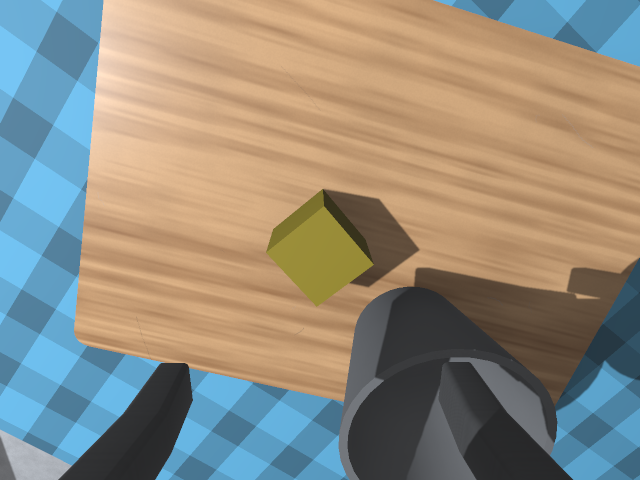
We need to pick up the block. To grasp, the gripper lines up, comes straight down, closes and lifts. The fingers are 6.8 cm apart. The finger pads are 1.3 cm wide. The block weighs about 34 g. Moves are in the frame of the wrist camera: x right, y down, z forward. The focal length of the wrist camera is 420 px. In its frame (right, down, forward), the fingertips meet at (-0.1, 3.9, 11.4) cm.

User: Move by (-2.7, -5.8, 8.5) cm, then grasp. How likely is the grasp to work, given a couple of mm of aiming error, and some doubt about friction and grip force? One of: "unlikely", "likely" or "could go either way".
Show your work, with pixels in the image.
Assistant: Open fingertips: (188, 199) and (331, 199)
Their height above the table: 0.9 cm
Way in: a finger hits the block at (333, 224).
Answer: unlikely

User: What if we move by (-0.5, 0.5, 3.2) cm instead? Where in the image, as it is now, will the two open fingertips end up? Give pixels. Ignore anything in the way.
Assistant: (204, 367) and (400, 367)

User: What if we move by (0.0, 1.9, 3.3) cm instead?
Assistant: (219, 404) and (413, 403)

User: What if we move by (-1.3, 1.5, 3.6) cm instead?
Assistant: (186, 392) and (376, 391)
